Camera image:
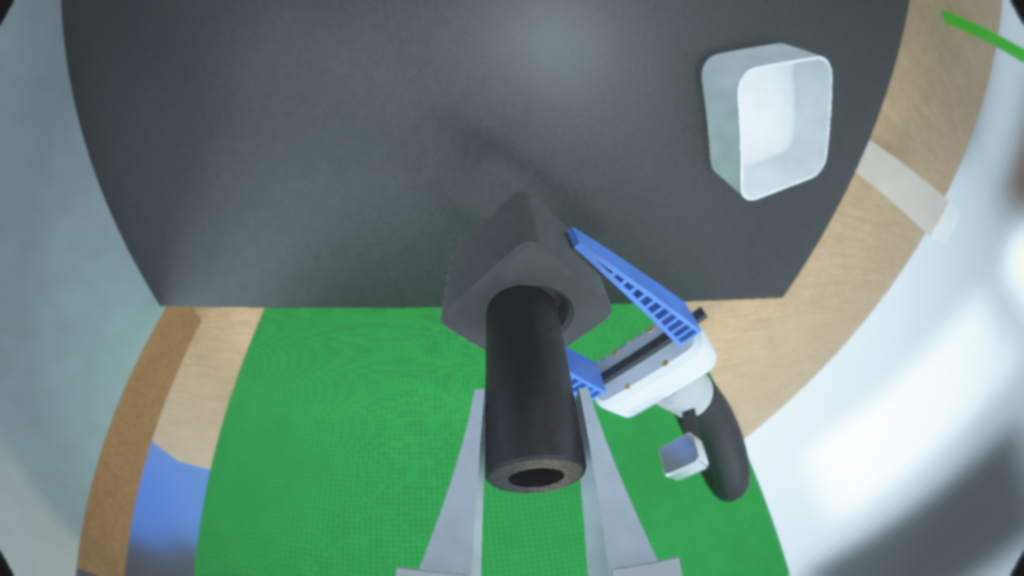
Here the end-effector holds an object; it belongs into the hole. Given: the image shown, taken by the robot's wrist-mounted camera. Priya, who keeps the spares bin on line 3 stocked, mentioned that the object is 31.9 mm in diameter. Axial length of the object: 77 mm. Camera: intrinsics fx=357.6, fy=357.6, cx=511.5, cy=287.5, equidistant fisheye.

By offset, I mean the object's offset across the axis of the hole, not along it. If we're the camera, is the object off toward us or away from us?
toward us
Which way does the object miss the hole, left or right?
left
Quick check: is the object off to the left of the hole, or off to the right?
It's off to the left.
